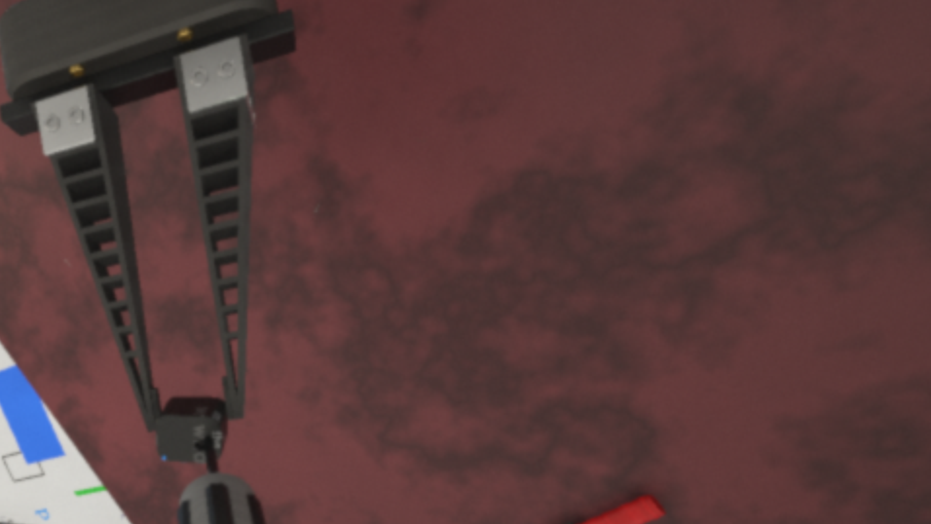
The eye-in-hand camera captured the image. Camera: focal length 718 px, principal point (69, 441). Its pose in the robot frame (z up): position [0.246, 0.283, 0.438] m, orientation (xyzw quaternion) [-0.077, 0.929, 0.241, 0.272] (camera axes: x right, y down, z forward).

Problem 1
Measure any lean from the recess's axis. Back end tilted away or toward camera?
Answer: toward

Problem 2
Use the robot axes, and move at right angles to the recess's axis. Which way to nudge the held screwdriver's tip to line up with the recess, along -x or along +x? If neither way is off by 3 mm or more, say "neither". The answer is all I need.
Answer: neither

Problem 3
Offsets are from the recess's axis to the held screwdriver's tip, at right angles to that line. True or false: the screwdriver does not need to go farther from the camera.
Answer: False

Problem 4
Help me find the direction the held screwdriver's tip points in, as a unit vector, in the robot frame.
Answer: [0.44, 0.05, -0.89]

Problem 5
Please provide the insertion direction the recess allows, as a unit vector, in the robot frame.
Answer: [0.25, 0.04, -0.97]

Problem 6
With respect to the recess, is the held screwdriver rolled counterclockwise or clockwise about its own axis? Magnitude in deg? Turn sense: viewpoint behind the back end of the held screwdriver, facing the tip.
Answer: Unclear from this view: probably between 43 degrees clockwise and 4 degrees counterclockwise. I'd look again from closer, or from another side.

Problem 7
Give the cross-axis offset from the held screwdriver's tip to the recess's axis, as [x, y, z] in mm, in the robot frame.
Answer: [1.9, 2.9, 0.6]

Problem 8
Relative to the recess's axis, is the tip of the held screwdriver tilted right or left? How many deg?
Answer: left, 11 degrees

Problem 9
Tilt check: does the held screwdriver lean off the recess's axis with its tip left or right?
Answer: left

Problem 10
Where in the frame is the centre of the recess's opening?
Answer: (201, 446)

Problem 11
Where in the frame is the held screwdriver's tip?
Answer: (208, 439)

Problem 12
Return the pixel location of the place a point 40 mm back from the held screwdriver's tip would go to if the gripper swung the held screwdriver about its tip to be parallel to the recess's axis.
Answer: (185, 504)

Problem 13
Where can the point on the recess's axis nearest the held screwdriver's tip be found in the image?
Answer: (201, 446)

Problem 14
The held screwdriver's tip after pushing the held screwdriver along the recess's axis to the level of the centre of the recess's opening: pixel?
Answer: (208, 438)
